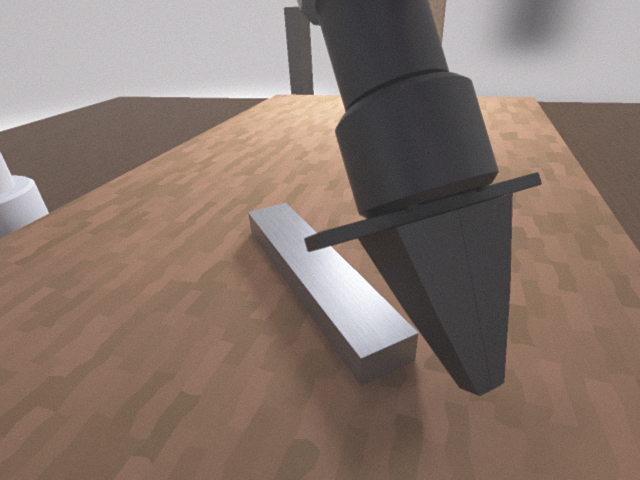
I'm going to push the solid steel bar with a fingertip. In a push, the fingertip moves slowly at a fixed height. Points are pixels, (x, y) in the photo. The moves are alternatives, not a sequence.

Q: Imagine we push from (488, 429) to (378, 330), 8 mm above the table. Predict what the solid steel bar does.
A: It slides along with almost no turn.

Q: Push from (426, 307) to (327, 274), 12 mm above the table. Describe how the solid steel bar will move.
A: It slides, and turns clockwise by about 10° (seen from above).

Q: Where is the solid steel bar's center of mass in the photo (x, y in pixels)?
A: (313, 270)
